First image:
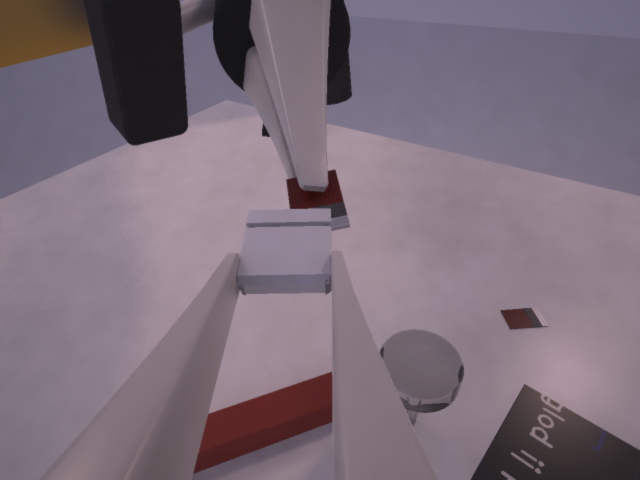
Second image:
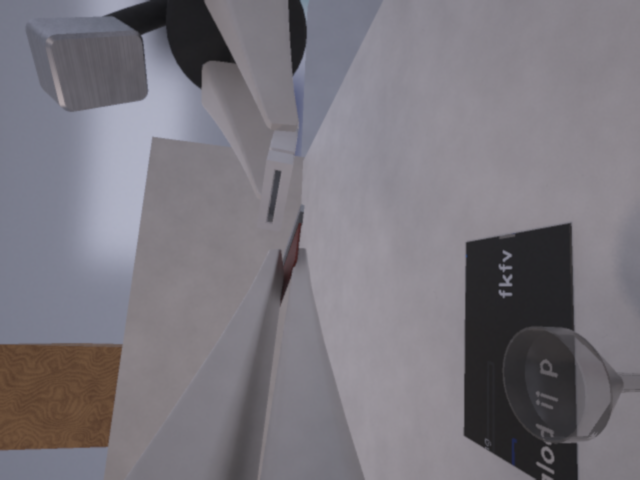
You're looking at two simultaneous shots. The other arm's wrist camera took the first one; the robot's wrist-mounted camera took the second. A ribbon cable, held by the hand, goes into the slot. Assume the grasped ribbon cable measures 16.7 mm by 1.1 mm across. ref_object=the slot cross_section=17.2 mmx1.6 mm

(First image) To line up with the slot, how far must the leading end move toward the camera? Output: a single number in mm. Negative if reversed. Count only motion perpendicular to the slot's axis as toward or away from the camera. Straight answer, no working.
+6.2
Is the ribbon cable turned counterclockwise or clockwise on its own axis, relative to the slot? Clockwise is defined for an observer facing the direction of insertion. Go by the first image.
clockwise
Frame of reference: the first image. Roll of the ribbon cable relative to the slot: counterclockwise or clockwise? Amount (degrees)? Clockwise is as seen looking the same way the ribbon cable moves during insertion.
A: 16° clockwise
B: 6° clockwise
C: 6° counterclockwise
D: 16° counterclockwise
B
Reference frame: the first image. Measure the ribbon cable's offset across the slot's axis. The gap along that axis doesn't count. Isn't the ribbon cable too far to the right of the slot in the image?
Yes
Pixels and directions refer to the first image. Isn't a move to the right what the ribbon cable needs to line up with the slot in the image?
No
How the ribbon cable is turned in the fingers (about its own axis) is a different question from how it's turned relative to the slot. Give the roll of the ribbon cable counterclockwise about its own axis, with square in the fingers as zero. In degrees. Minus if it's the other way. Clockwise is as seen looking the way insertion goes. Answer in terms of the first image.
-22
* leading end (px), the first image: (321, 231)
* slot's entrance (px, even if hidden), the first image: (290, 218)
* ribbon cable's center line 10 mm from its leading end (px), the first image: (317, 208)
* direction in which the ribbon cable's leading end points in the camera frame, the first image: [0.14, 0.74, -0.66]
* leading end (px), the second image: (294, 229)
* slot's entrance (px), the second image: (273, 198)
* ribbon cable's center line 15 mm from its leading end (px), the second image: (289, 260)
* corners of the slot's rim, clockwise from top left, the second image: (275, 170), (281, 171), (272, 223), (266, 222)
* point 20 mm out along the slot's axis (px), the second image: (263, 248)
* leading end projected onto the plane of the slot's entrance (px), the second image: (294, 226)
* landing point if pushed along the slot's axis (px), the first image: (321, 235)
